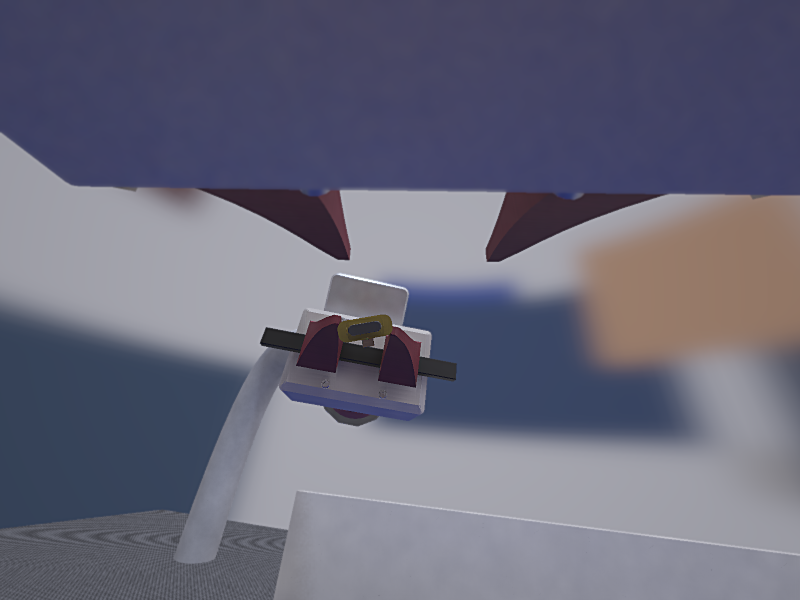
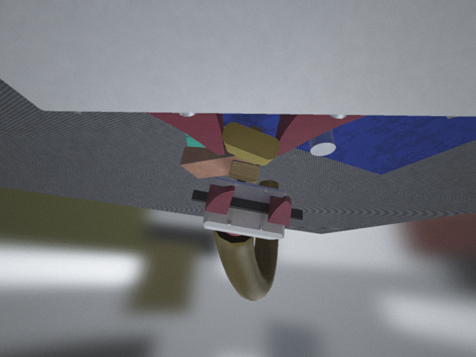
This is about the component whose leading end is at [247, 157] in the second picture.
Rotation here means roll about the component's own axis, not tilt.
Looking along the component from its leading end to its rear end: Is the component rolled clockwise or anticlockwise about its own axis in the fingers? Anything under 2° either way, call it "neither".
anticlockwise
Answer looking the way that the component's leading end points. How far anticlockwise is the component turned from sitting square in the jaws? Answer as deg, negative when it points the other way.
-21
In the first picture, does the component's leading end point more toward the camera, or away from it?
toward
